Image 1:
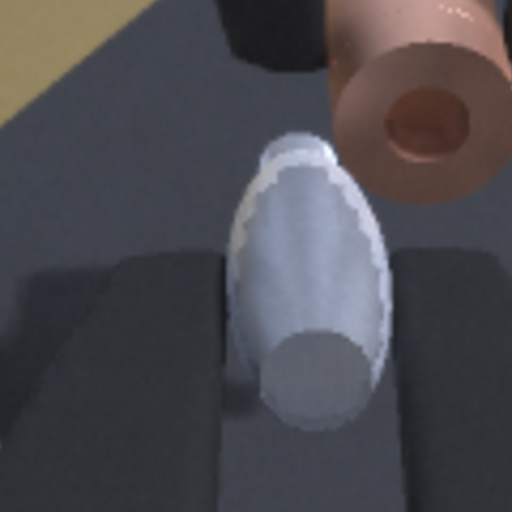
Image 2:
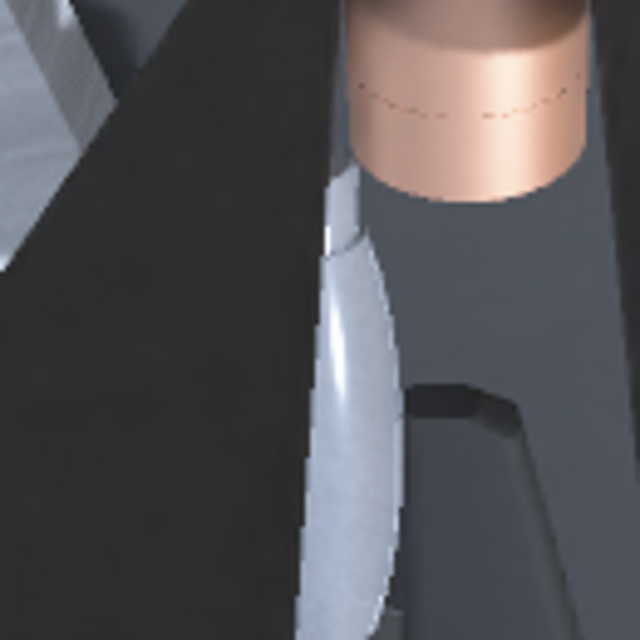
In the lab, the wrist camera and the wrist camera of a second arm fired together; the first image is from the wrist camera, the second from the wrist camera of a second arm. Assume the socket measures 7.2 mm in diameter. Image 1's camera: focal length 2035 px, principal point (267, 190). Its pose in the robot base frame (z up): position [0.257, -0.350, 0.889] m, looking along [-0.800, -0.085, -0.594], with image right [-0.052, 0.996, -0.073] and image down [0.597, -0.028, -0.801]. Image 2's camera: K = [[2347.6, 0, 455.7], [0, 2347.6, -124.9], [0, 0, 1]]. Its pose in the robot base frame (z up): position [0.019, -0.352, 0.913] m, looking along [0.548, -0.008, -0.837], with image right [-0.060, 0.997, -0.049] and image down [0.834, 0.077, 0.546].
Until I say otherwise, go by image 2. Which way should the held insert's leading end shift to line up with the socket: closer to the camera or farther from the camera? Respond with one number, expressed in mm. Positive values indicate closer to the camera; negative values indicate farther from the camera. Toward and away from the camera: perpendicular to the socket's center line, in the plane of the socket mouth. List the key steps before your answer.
Image 2: tip at (307, 162), socket at (468, 131)
Image 1: tip at (298, 168), socket at (427, 125)
Let g be the gap along the axis, d the offset away from image 2's camera, and s the offset to the right in image 2
s ≈ -10.8 mm
In image 2 it looks 2.0 mm out along the axis: 0.82 g - 0.57 d - 0.02 s = 2.0
In image 1 it looks 1.7 mm out along the axis: 0.51 g + 0.84 d + 0.18 s = 1.7
Solving: g = 3.7 mm, d = 2.1 mm
Answer: 2.1
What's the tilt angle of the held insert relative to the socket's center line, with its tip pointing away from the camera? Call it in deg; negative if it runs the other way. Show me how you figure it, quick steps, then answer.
Tip at (307, 162)
30 mm back along its center line: (323, 540)
If it were straight, that would be at (325, 497)
The difference has a component of 46.5 px closer to the camera
At about 9.85 px/mm, that's 46.5 / 9.85 = 4.7 mm
Its tail end leans asin(4.7 / 30) = 9° that way, so its tip points farther from the camera
Answer: 9
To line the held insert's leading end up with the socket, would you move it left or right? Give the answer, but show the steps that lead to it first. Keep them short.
Tip at (307, 162), socket at (468, 131)
Gap along the axis ≈ 3.6 mm
Pushed straight in, it lands at (305, 118)
Its miss has a component of 162.1 px left
Scale that way ≈ 15.06 px/mm
Offset = 162.1 / 15.06 = 10.8 mm
Answer: Right
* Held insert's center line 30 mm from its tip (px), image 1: (312, 334)
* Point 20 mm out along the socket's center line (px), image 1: (450, 258)
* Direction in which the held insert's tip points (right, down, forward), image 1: [-0.02, -0.39, 0.92]
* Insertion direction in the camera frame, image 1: [-0.02, -0.53, 0.85]
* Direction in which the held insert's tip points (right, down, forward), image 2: [-0.02, -0.94, -0.33]
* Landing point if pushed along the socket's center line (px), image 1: (297, 146)
